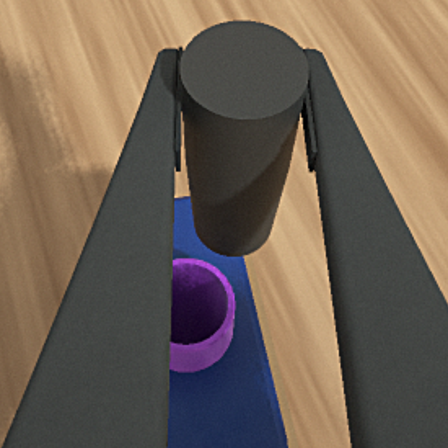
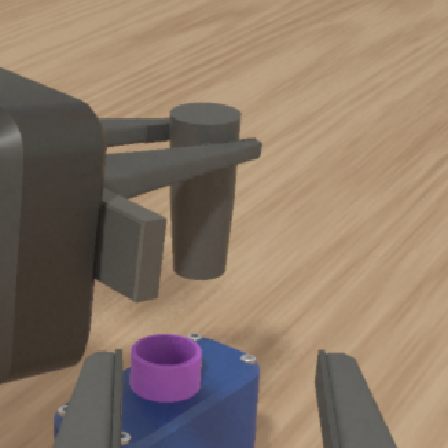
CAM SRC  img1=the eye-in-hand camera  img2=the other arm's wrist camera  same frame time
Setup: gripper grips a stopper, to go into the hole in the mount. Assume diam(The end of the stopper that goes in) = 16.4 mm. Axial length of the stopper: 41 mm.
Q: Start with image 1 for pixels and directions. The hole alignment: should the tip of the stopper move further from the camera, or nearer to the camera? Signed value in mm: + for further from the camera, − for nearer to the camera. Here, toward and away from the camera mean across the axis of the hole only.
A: -3.6
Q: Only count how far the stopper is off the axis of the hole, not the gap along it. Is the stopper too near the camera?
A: No
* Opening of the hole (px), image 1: [186, 302]
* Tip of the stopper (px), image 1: [232, 220]
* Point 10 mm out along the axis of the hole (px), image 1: [185, 280]
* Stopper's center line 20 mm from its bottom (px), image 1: [237, 156]
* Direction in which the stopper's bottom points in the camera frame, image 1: [0.00, 0.65, 0.76]
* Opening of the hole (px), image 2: [166, 349]
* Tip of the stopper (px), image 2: [199, 268]
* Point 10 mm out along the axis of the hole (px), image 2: [166, 317]
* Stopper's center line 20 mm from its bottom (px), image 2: [202, 196]
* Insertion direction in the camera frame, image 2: [-0.02, 0.86, 0.50]
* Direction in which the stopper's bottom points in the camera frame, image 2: [-0.02, 0.86, 0.50]
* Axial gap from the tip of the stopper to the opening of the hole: 26.4 mm
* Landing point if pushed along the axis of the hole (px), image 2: [195, 358]
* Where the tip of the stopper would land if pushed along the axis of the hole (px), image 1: [227, 286]
